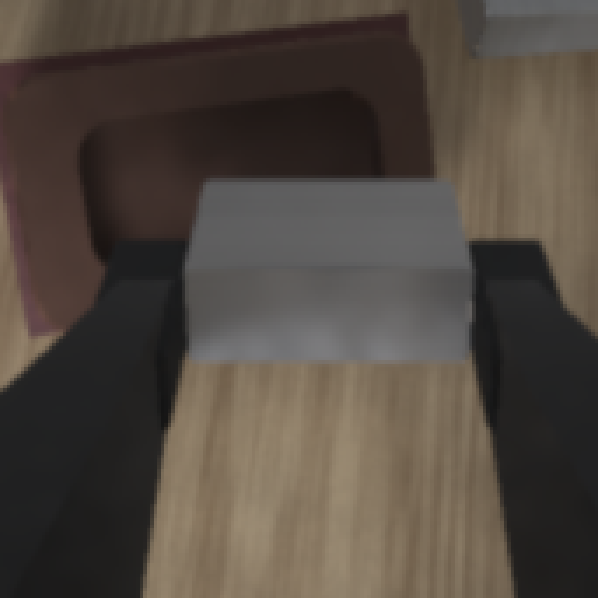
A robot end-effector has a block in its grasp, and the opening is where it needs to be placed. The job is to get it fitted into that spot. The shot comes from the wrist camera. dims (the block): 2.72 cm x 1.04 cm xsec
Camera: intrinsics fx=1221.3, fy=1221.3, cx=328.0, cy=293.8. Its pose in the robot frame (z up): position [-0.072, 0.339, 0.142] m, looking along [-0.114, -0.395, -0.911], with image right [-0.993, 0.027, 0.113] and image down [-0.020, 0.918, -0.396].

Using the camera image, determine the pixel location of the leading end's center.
(328, 223)
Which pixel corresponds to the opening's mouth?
(237, 182)
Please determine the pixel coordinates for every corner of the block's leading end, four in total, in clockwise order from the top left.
(202, 179), (454, 179), (449, 265), (207, 265)
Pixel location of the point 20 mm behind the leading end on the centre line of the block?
(328, 310)
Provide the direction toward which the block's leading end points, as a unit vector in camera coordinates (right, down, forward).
[0.00, -0.47, 0.88]
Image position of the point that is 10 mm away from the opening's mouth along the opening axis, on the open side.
(251, 192)
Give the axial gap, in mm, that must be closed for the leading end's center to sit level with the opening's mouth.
Can't tell exactly when looking along the axis: probably 0 to 13 mm. A look from the side would settle it.
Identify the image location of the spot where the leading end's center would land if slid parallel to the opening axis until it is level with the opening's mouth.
(314, 214)
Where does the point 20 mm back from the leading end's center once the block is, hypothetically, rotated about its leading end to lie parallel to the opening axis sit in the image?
(374, 251)
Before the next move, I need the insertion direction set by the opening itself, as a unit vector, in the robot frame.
[0.11, -0.56, -0.82]
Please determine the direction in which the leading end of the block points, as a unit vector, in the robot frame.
[-0.09, -0.78, -0.62]
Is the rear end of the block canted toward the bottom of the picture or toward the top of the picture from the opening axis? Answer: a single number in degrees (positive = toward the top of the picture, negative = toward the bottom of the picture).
-16.8
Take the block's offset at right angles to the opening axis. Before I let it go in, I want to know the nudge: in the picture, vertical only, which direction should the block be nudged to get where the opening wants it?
Up
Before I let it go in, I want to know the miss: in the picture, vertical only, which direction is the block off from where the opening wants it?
Down
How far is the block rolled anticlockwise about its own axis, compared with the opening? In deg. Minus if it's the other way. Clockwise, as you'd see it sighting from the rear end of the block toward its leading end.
-5.2
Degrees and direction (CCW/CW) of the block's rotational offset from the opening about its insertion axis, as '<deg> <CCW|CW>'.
5.2 CW
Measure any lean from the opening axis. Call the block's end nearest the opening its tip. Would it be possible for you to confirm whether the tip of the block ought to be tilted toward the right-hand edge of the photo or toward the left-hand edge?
It ought to be tilted toward the left-hand edge.
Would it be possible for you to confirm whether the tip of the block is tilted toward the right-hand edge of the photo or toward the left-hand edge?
It is tilted toward the right-hand edge.
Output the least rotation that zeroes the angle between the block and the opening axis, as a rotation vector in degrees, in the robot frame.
[17, -9, 8]
